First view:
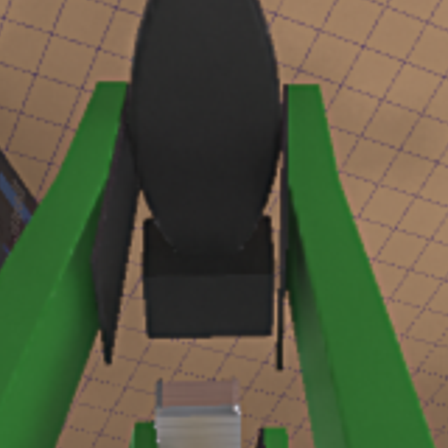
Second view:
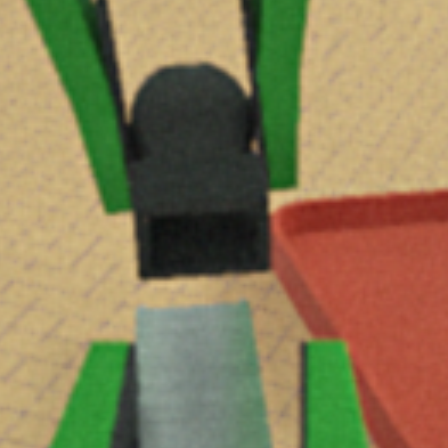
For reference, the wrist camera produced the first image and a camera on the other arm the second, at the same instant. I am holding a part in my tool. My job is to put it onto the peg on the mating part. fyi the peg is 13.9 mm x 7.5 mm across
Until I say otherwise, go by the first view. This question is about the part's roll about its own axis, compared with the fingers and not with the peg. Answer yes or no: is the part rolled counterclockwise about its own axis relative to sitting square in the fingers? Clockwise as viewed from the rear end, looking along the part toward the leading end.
Yes
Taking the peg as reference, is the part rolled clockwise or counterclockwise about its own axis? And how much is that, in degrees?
0°
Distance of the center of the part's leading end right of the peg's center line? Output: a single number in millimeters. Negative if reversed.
2.4
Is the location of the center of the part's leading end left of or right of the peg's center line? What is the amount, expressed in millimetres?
Right, 2.4 mm
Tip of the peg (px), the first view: [197, 393]
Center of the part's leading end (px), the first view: [209, 309]
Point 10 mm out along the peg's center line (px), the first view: [195, 354]
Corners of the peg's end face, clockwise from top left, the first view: [155, 377], [238, 375], [239, 409], [155, 412]
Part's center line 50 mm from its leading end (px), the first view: [203, 22]
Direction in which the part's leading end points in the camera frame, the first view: [0.02, 0.77, 0.63]
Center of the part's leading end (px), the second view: [203, 240]
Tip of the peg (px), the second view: [193, 325]
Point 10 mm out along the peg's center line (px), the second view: [189, 282]
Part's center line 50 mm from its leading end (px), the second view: [188, 91]
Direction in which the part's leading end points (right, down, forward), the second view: [0.08, 0.64, -0.77]
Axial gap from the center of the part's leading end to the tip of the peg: 20.3 mm
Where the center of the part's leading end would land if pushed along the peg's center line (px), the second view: [212, 323]
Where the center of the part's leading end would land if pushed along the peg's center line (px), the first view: [212, 393]
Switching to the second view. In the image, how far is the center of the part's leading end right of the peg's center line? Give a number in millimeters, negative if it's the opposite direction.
2.4
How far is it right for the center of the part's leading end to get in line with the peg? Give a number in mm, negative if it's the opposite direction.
-2.4
